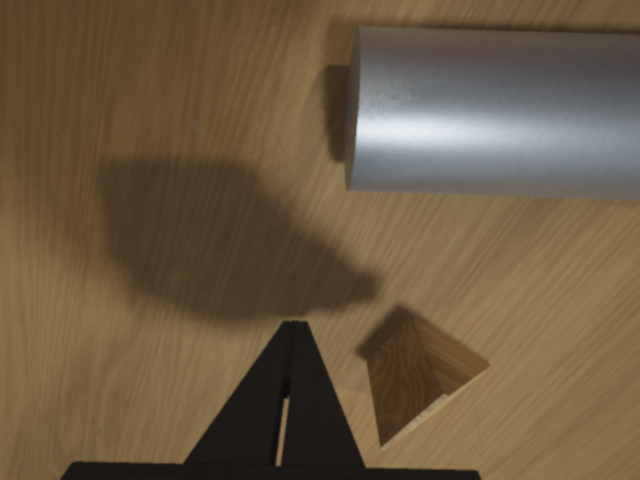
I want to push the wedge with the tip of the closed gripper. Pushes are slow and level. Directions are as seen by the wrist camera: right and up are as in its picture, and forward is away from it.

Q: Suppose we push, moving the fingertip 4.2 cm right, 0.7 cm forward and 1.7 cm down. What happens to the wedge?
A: It slides along with almost no turn.

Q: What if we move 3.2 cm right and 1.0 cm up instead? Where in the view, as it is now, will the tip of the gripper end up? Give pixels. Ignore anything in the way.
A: (378, 303)

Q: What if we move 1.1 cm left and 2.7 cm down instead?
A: (266, 398)

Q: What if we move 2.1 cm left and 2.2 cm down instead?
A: (240, 385)

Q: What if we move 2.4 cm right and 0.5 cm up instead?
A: (356, 315)
